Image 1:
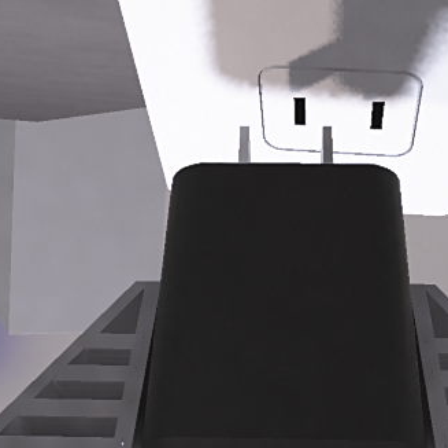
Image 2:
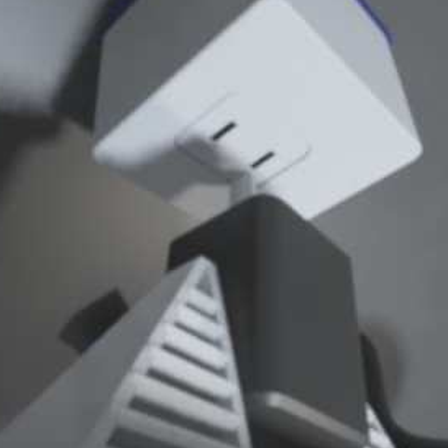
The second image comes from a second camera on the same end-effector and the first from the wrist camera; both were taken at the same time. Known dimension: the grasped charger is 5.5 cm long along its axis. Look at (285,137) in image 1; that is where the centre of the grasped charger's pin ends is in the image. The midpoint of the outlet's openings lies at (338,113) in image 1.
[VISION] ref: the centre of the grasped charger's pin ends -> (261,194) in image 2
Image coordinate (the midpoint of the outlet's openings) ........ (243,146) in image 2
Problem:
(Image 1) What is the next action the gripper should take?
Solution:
Tilt the grasped charger's rear end 5.6° to the left and 2.4° away from the viewer, pivoting on its tip. Shift the grasped charger 8.0 mm to the right and 1.8 mm away from the viewer. Then slide it straight in.
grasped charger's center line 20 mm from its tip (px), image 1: (284,242)
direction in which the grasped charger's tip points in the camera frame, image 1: [0.03, -0.82, 0.57]
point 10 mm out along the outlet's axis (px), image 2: (247,181)
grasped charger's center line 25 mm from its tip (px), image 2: (261,288)
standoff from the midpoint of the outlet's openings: 7.7 mm
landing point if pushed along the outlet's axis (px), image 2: (258,168)
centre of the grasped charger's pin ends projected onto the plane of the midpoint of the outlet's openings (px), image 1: (290,101)
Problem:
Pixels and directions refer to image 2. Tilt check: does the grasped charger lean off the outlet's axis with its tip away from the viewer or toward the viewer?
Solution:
away
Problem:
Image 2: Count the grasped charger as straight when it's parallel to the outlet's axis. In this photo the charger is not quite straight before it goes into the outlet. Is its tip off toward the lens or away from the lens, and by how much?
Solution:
Away from the lens, 3.4°
